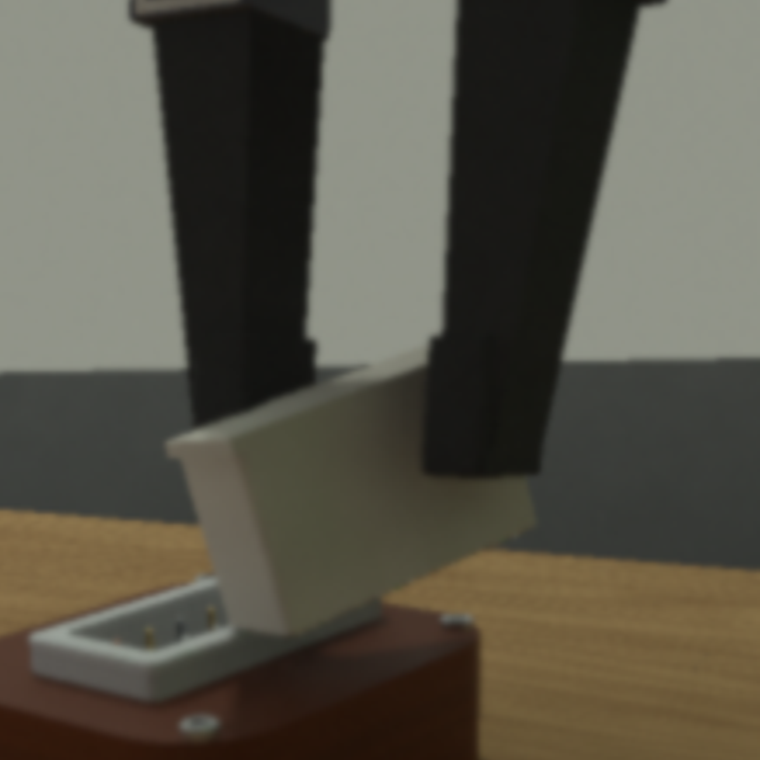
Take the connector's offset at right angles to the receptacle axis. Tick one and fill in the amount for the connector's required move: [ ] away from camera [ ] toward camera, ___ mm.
Away from camera, 5.4 mm
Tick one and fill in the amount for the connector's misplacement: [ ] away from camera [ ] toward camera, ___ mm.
Toward camera, 5.4 mm
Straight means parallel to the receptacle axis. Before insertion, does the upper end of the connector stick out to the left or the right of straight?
left
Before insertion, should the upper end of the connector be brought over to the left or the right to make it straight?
right
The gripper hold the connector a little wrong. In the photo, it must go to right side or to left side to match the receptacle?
Left side
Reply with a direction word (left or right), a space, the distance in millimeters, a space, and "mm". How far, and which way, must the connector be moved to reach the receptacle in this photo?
left 21.7 mm
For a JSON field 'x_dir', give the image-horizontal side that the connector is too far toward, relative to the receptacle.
right
